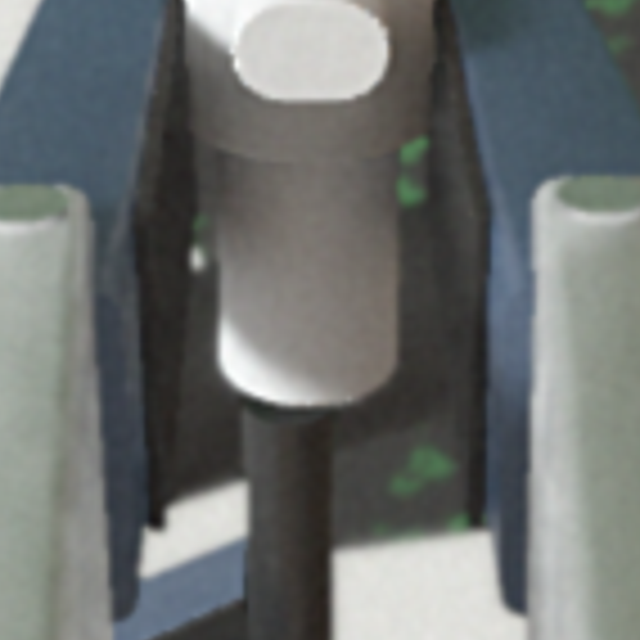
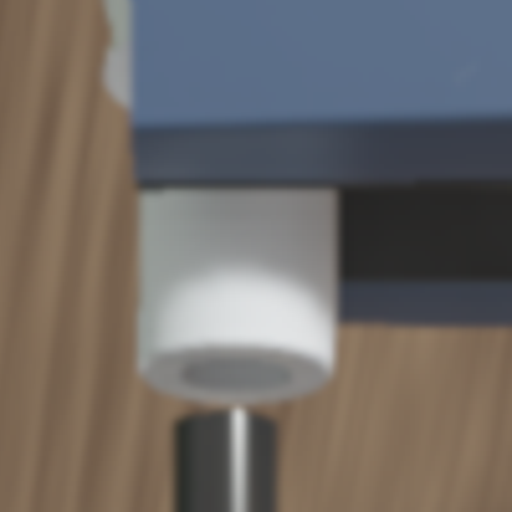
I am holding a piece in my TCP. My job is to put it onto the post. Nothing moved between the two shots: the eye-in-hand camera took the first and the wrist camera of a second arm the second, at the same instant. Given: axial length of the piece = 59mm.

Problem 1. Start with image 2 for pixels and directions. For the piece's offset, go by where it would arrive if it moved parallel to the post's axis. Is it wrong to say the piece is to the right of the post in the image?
No
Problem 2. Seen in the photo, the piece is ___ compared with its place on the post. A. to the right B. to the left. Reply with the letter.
A
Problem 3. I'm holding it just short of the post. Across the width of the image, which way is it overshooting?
To the right.
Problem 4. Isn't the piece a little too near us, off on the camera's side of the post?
No
